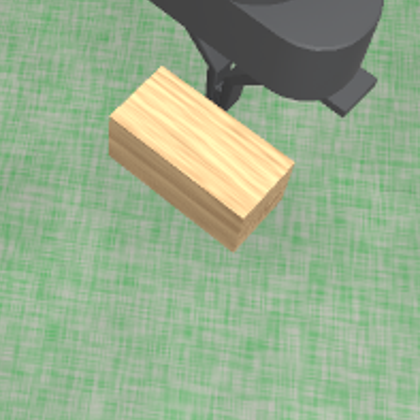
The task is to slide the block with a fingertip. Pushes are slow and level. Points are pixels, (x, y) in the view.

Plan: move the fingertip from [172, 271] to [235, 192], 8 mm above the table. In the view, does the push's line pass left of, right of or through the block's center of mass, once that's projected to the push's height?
Right of it

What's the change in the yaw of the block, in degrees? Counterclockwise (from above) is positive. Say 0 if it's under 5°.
30
